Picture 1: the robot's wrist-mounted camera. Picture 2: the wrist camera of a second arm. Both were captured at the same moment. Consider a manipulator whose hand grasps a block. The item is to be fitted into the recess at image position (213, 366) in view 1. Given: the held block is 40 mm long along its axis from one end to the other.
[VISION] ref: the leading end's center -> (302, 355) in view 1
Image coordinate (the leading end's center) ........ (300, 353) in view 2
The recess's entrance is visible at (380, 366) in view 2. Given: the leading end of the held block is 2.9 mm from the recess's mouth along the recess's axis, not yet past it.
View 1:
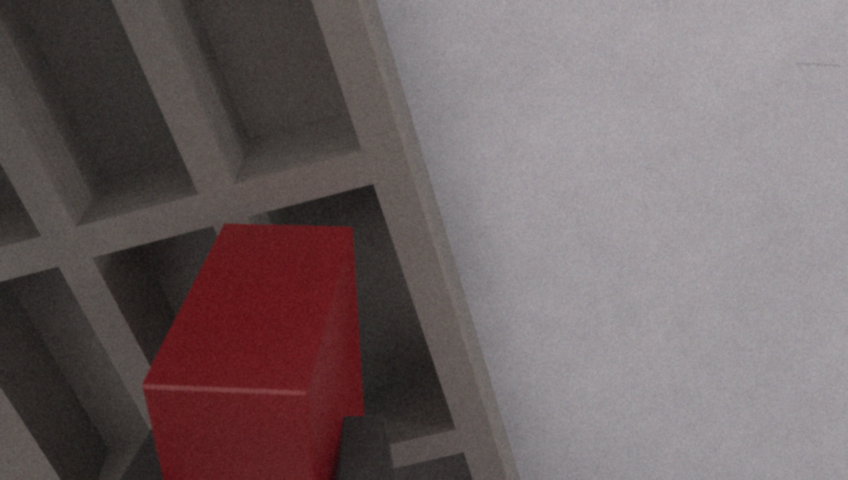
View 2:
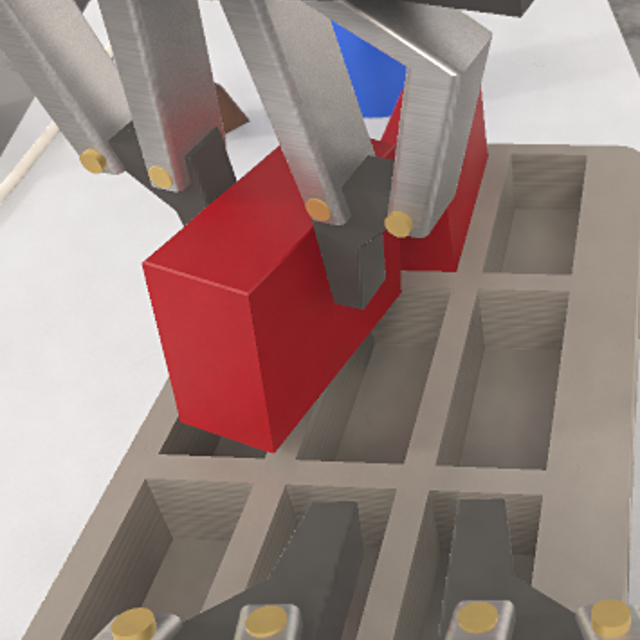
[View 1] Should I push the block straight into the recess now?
Not yet. Tilt the block's rear end 5° right and 3° to the near side, pivoting on its leading end. Roll it 15° counterclockwise, as seen from its rear end. Shift the block 15 mm left and 8 mm to the far side. Then push it straight in.
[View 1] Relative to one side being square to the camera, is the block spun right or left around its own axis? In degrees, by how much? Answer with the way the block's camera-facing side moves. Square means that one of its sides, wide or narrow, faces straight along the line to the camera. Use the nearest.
17° left
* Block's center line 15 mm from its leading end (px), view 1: (284, 414)
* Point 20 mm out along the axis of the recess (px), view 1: (192, 444)
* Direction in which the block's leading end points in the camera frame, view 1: [0.07, -0.52, 0.85]
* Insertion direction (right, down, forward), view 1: [-0.03, -0.50, 0.87]
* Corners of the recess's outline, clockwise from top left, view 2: (362, 285), (452, 288), (403, 464), (295, 459)
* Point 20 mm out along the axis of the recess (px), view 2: (365, 292)
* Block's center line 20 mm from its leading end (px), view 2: (291, 279)
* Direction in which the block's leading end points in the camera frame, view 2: [-0.08, 0.76, 0.64]
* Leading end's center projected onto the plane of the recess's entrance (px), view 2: (303, 363)
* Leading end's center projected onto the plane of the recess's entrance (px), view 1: (303, 345)
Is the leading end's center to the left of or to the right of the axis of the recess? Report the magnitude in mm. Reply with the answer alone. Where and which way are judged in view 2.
15 mm left
